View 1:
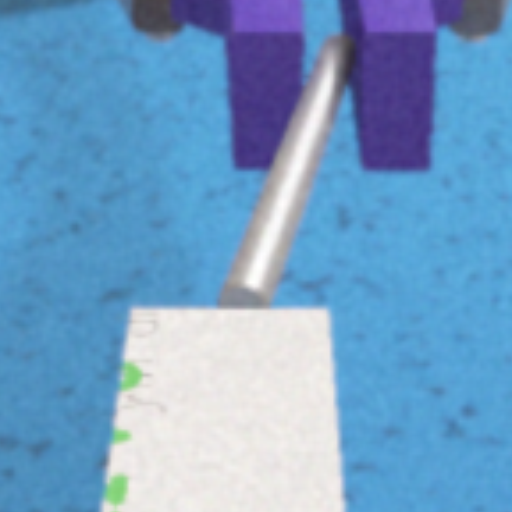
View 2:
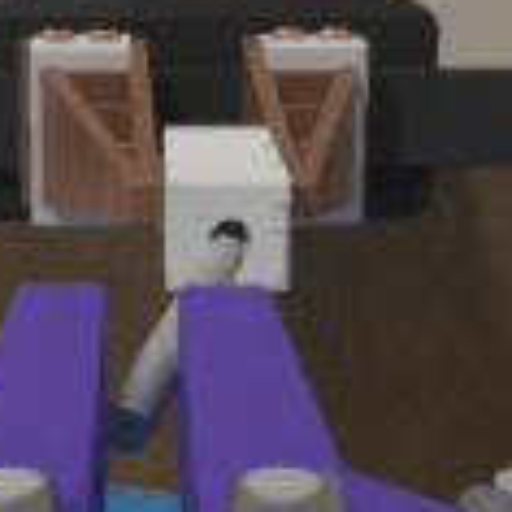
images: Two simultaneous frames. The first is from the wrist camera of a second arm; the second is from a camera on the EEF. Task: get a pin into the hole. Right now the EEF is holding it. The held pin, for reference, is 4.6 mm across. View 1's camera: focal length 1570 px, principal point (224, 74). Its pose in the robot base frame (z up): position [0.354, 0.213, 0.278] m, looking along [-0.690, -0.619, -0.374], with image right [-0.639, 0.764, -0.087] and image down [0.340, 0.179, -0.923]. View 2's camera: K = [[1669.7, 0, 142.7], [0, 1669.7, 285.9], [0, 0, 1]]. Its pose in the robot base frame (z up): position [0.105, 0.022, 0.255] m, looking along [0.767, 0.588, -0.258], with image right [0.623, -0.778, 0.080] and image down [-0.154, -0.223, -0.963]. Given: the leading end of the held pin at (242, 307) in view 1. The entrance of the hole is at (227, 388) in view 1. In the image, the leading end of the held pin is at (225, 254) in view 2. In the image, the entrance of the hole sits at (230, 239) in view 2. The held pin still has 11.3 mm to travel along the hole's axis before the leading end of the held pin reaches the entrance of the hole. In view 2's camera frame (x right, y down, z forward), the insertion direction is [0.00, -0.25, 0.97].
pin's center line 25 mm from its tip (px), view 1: (289, 183)
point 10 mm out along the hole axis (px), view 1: (229, 323)
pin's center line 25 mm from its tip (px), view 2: (193, 310)
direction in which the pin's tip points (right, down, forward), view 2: [0.18, -0.25, 0.95]
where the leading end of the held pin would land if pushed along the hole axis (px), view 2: (221, 233)
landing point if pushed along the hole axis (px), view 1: (241, 380)

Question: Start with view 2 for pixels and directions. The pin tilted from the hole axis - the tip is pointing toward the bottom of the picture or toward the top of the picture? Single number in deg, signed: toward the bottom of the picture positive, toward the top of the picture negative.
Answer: 0

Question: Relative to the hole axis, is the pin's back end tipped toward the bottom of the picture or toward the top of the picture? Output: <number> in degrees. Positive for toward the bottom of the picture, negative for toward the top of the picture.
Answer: 0

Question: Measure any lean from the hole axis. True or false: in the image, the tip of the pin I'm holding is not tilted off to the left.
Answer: True

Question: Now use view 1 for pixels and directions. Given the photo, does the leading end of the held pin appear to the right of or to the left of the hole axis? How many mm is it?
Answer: 1.1 mm right

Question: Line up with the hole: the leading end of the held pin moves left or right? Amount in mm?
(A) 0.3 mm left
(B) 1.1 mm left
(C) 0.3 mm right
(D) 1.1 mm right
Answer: B
